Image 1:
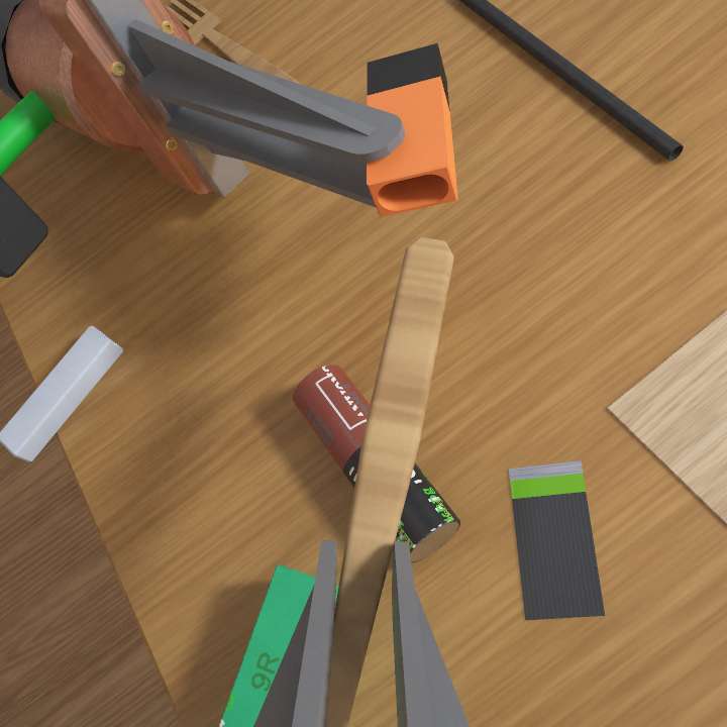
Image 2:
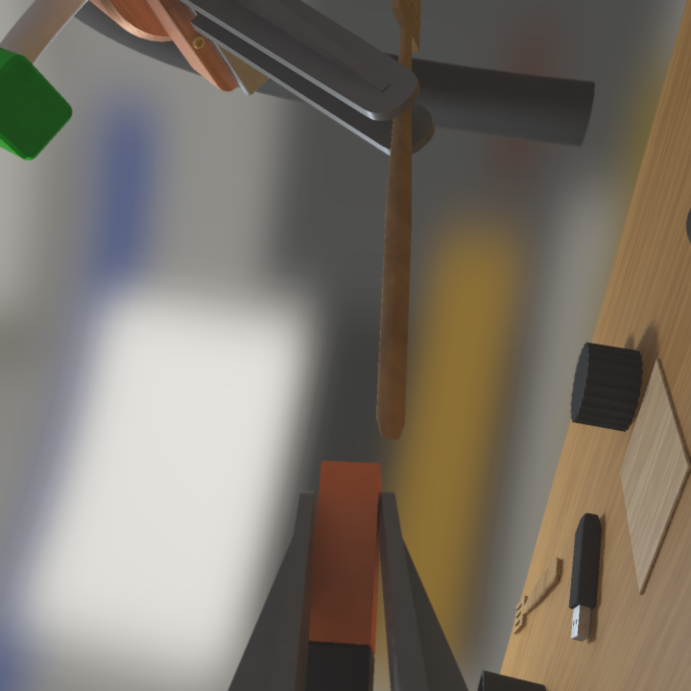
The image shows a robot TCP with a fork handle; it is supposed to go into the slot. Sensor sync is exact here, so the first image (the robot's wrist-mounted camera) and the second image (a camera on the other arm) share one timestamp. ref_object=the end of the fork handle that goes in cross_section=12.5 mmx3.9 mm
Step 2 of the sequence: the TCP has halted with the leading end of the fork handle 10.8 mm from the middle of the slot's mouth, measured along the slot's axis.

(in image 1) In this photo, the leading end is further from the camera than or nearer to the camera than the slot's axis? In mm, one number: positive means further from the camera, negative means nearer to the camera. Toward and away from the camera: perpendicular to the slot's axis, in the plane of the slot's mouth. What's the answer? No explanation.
7.1
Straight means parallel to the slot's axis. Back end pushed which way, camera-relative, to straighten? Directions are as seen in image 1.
Toward the camera.
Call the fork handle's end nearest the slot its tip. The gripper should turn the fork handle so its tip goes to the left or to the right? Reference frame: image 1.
So the tip goes to the left.
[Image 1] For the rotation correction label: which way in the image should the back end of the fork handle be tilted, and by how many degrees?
Right, 12°
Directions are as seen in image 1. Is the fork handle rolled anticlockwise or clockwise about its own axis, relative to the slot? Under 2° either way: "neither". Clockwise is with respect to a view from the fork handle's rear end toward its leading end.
Clockwise
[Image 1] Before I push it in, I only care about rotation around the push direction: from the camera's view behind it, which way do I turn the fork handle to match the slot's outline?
Counterclockwise
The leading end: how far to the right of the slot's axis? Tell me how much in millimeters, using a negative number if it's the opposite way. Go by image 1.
4.3
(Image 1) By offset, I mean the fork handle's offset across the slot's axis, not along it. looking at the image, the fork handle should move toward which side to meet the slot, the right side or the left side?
the left side
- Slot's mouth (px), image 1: (412, 193)
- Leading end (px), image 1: (432, 241)
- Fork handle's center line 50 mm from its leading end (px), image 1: (396, 412)
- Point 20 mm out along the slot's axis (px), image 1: (415, 250)
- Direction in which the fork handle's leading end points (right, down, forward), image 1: [0.20, -0.85, 0.49]
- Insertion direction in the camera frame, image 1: [0.00, -0.83, 0.56]
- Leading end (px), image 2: (390, 437)
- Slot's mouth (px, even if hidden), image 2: (353, 476)
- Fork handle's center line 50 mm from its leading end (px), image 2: (397, 242)
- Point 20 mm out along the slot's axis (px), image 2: (359, 396)
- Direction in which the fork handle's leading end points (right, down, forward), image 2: [-0.06, 0.96, -0.27]
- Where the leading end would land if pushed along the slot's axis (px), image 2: (388, 482)
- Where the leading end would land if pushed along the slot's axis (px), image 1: (430, 211)
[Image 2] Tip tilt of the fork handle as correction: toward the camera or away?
As correction, the tip should be tilted 12° toward the camera.
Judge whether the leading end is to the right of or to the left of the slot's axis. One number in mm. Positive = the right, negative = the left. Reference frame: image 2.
7.9
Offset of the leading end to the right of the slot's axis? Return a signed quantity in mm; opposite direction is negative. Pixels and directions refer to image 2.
7.9
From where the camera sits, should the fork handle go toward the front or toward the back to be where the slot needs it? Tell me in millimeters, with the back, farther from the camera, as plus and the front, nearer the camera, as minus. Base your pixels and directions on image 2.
-2.3 mm
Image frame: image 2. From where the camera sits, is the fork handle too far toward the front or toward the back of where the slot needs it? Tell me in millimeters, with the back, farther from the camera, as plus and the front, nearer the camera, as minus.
+2.3 mm
